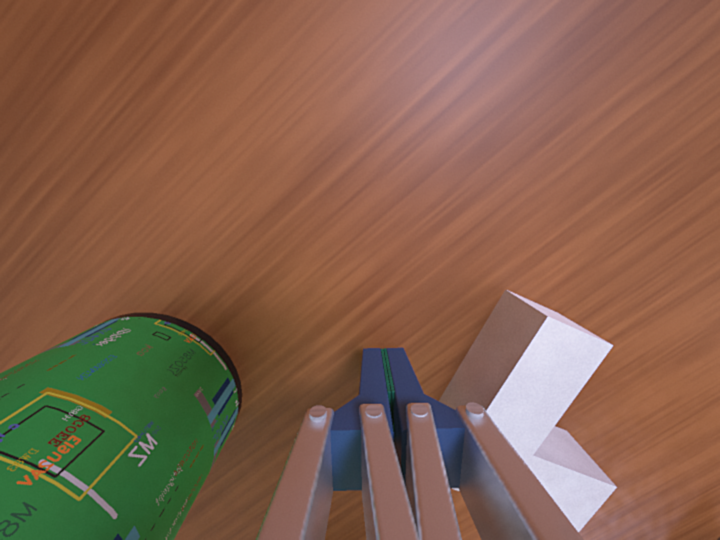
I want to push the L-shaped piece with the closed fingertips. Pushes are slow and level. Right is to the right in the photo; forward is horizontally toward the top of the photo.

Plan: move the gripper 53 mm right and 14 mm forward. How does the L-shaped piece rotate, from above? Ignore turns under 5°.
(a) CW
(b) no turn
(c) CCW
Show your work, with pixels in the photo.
The push goes from (383, 370) to (515, 338).
In the photo, it goes mostly right.
The center of mass is at (513, 418). Projected to the push's height, it's at (507, 409).
The push's line passes above the center of mass.
Pushing right, above the center of mass, turns it clockwise.
Answer: a

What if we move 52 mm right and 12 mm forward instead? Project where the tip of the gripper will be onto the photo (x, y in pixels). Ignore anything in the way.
(514, 342)

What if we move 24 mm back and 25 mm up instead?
(388, 474)
